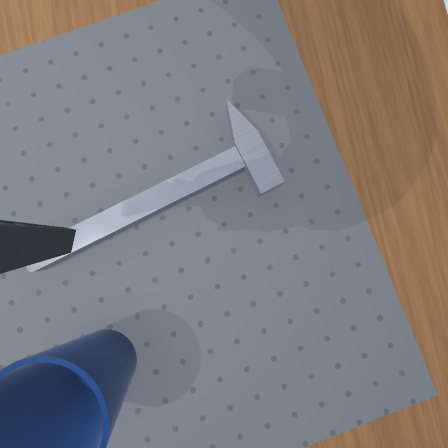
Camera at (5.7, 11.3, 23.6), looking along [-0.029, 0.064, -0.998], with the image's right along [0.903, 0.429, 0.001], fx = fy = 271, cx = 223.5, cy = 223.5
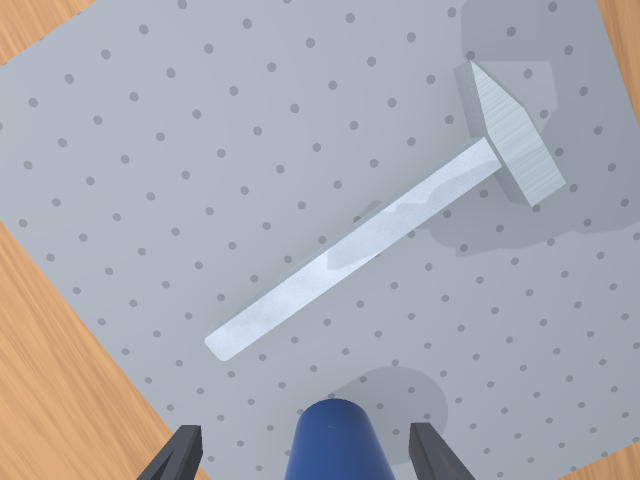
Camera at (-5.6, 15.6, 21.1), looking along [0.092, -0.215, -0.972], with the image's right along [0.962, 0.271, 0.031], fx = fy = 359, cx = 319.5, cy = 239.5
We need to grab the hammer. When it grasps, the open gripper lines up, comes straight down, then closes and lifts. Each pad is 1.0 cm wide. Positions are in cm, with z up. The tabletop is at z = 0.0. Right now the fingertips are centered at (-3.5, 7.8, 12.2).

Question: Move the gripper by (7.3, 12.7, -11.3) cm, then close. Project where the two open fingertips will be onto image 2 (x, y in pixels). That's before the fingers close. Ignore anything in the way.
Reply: (442, 113) and (552, 115)

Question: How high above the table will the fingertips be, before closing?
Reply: 0.8 cm

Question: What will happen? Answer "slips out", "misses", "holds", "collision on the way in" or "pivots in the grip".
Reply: holds

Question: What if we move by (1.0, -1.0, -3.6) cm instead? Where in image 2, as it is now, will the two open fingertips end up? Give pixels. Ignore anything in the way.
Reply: (247, 396) and (399, 395)

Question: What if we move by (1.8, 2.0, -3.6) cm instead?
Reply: (286, 331) and (444, 331)

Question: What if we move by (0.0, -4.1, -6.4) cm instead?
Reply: (223, 406) and (346, 405)
